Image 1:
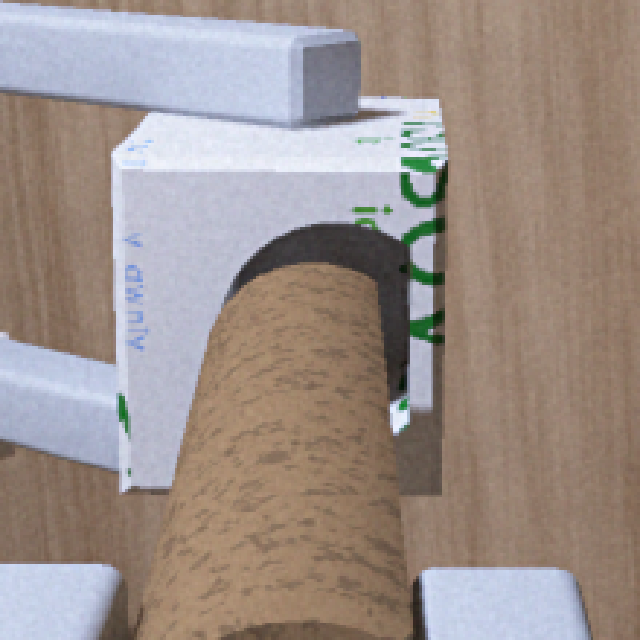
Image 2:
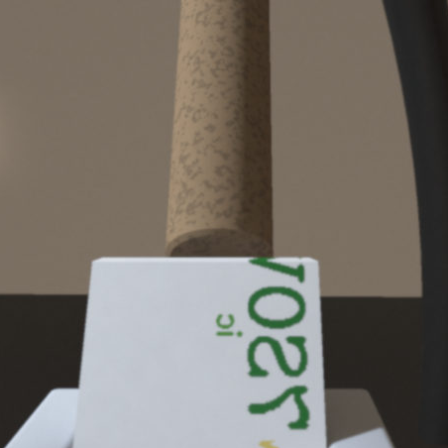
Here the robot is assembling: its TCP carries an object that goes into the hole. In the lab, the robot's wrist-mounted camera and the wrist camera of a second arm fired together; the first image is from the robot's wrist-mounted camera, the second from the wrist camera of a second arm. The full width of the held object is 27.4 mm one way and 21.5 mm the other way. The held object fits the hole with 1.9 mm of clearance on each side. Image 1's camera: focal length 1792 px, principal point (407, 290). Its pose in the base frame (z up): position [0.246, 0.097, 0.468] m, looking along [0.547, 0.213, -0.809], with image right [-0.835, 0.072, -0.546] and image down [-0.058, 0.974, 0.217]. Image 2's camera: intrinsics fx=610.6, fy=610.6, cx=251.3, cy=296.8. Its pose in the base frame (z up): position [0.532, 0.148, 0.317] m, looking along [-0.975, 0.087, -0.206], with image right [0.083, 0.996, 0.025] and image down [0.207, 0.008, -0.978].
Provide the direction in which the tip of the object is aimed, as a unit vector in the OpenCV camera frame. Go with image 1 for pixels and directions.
[-0.04, -0.24, 0.97]

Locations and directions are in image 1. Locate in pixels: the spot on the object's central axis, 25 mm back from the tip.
(311, 429)

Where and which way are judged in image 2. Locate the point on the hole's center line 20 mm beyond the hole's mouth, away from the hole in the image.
(217, 233)

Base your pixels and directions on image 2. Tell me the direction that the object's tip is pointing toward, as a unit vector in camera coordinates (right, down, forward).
[0.00, 0.92, -0.40]

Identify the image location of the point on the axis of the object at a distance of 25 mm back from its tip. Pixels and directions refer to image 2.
(221, 177)

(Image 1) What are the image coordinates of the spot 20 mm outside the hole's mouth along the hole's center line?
(330, 381)

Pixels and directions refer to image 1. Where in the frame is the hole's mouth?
(336, 338)

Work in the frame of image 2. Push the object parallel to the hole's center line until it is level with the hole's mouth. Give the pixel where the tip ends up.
(218, 300)

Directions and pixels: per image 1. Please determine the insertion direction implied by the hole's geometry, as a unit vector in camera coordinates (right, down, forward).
[0.00, -0.24, 0.97]

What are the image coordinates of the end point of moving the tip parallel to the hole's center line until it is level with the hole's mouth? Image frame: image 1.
(317, 343)

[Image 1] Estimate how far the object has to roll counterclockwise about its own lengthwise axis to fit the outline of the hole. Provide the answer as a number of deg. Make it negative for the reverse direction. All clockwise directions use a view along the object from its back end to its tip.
0

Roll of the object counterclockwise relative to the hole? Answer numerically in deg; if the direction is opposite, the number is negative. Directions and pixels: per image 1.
0

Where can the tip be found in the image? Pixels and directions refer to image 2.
(219, 259)

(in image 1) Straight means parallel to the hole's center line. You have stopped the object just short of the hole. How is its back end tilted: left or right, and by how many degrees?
Right, 2°

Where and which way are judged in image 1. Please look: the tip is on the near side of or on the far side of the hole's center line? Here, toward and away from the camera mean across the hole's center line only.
far side

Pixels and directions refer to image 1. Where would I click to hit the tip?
(313, 366)

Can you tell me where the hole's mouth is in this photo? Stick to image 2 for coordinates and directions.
(216, 304)

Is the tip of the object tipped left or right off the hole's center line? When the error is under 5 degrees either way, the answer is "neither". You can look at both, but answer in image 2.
neither
